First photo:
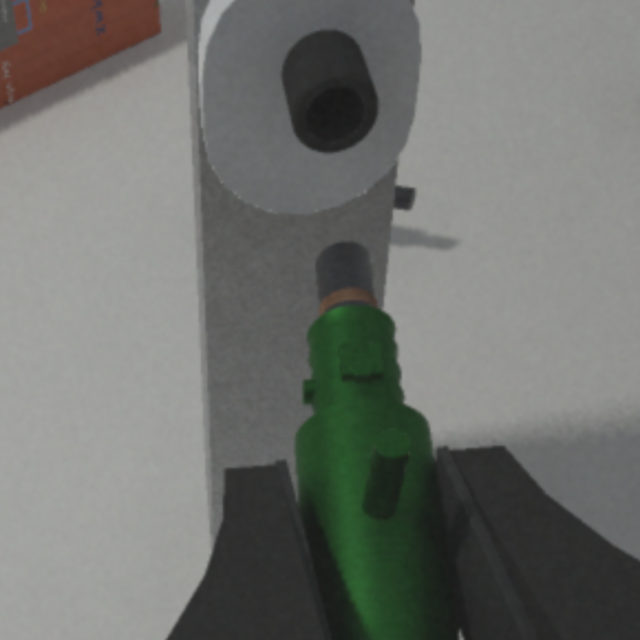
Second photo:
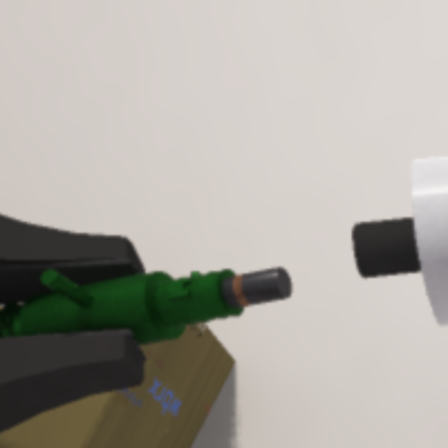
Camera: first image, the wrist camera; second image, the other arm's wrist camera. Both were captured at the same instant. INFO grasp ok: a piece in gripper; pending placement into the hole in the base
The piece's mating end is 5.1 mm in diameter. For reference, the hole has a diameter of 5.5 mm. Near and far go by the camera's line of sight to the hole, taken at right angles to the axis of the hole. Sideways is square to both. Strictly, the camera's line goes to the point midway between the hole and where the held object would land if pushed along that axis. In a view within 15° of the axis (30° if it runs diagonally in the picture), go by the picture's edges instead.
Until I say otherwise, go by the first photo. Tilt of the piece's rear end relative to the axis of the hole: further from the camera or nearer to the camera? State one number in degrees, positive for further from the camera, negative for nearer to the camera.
11.8
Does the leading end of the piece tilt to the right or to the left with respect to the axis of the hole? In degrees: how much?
right, 6.1 deg
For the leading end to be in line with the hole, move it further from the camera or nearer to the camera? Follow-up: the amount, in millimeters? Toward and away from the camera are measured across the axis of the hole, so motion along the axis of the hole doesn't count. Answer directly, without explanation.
nearer, 7 mm
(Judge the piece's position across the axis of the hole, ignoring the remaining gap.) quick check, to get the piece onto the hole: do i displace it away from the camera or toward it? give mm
toward the camera, 7 mm
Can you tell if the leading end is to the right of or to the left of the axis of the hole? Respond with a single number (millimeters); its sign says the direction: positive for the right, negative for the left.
-3
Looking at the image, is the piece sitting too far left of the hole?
Yes
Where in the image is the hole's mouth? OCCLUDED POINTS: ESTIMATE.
x=335, y=115
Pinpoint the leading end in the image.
x=343, y=260
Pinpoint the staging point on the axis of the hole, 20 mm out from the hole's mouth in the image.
x=367, y=225
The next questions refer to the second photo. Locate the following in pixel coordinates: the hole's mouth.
x=357, y=251
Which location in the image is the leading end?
x=284, y=282
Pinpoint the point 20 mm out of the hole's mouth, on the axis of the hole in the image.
x=221, y=265
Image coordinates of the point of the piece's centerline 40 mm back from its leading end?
x=56, y=326
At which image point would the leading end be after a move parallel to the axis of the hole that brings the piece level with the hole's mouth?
x=368, y=273
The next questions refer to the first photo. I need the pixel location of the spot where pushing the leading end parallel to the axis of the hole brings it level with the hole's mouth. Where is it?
x=325, y=188
